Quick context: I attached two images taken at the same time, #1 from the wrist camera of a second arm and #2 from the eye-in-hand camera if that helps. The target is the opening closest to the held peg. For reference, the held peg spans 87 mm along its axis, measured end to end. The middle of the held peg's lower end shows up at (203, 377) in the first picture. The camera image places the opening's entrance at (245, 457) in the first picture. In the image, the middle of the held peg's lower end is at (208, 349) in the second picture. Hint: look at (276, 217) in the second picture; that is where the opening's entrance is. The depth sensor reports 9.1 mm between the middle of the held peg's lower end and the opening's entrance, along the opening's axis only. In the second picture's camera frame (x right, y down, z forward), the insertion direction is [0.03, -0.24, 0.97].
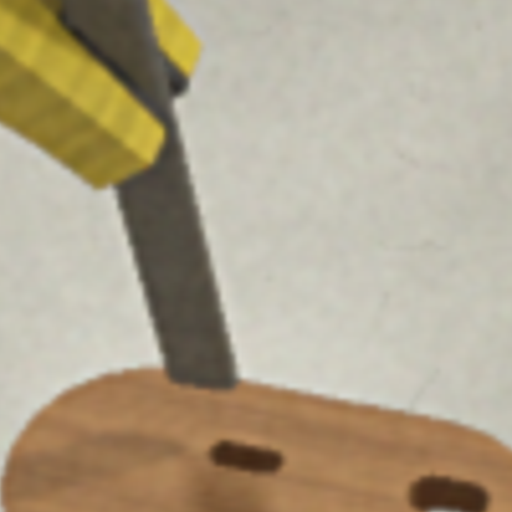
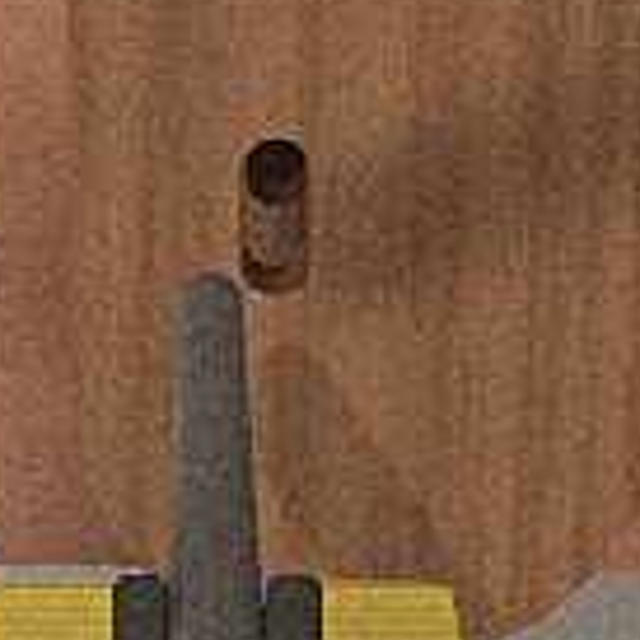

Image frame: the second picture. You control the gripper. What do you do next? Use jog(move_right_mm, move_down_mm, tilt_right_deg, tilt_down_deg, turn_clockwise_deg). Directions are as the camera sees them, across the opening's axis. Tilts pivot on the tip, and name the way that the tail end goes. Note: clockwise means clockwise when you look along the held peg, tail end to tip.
jog(3.9, -5.7, -2, -2, 0)
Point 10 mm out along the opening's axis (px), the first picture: (236, 403)
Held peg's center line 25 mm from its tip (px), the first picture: (165, 231)
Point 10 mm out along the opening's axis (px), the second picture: (275, 259)
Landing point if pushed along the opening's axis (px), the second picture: (212, 306)
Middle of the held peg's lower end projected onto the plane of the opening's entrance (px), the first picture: (212, 427)

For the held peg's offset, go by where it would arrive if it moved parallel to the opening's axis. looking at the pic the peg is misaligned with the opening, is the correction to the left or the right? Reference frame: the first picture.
to the right
